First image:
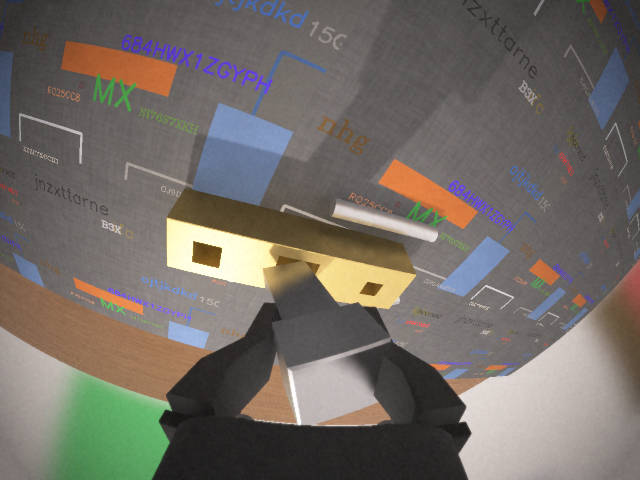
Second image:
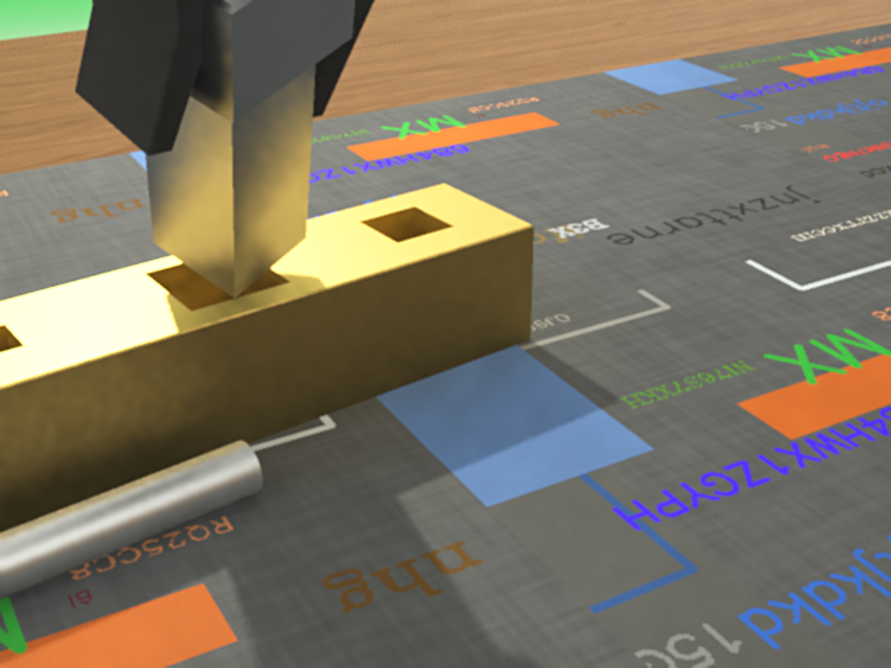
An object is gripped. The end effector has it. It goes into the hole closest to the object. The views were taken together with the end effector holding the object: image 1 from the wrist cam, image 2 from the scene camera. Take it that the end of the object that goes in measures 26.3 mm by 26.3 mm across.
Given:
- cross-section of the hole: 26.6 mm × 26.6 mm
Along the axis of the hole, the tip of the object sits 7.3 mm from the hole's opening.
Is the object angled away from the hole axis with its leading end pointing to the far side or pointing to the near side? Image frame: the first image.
far side
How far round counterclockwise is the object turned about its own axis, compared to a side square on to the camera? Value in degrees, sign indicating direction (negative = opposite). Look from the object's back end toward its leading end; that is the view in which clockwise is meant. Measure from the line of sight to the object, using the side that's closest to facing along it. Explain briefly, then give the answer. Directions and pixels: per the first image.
Across its leading end, its midline runs from (266, 286) to (303, 279)
Square to the camera, that would run from (268, 291) to (302, 274)
So it's rolled about 18° clockwise
So: -18
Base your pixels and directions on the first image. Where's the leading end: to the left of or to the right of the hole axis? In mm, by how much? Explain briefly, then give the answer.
Leading end at (285, 282), hole at (293, 274)
Gap along the axis ≈ 7.3 mm
Pushed straight in, it lands at (285, 274)
Its miss has a component of 8.5 px left
Scale that way ≈ 1.55 px/mm
Offset = 8.5 / 1.55 = 5.5 mm
So: 5.5 mm left
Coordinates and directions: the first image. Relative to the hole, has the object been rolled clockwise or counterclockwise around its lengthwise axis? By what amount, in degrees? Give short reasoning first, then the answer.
Across its leading end, its midline runs from (266, 286) to (303, 279)
Matched to the hole, that would run from (266, 280) to (303, 284)
So it's rolled about 19° counterclockwise
So: 19 degrees counterclockwise
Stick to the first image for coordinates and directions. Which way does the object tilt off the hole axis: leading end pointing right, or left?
left
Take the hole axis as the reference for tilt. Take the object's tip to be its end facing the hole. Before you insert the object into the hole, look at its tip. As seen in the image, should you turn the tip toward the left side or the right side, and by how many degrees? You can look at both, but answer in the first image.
The right side, 14 degrees
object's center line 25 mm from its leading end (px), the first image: (295, 302)
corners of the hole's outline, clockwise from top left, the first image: (279, 255), (320, 264), (306, 290), (269, 283)
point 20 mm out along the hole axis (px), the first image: (294, 298)
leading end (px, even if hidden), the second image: (230, 243)
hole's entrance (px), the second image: (216, 277)
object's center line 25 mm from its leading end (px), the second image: (229, 171)
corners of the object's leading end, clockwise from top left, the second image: (160, 245), (227, 194), (299, 241), (234, 296)
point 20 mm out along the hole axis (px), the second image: (209, 201)
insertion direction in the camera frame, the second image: [0.01, 0.89, 0.46]
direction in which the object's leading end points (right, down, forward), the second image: [-0.13, 0.61, 0.78]
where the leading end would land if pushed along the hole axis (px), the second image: (233, 270)
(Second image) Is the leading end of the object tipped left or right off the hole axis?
left
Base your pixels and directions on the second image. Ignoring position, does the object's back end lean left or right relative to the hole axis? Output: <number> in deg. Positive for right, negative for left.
3
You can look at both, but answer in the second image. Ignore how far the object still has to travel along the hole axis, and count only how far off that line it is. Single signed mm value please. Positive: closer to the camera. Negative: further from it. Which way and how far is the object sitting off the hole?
-3.5
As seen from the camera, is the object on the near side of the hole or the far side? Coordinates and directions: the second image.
far
